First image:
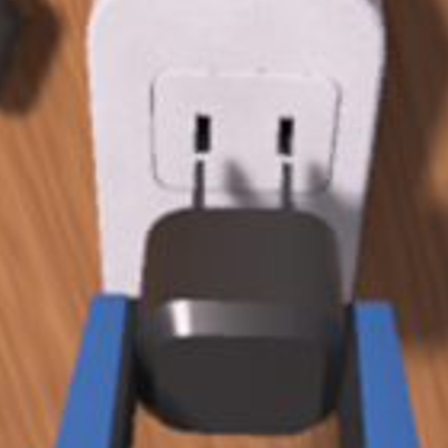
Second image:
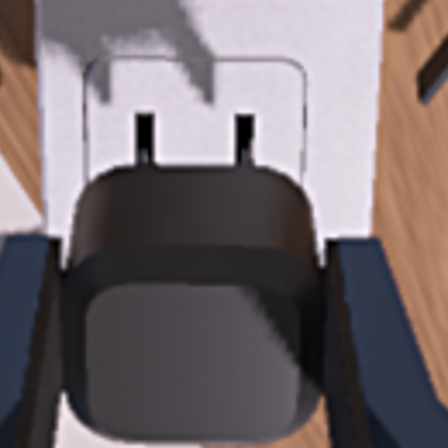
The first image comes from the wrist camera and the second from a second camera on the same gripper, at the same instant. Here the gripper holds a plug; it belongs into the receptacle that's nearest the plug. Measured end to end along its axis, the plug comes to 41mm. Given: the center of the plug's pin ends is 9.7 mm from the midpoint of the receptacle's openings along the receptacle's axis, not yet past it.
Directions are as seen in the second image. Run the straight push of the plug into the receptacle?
Yes. It's lined up and straight, so push it straight in.
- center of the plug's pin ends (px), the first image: [242, 176]
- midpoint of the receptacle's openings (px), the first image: [243, 135]
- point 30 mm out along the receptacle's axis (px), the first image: [240, 269]
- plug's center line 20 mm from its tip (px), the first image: [241, 268]
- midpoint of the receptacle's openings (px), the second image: [194, 138]
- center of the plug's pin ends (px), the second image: [194, 171]
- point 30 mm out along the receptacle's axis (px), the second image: [193, 257]
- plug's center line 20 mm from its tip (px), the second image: [193, 254]
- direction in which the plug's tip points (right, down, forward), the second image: [-0.02, -0.29, 0.96]
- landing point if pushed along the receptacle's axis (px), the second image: [194, 136]
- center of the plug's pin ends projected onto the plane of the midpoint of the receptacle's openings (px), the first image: [243, 136]
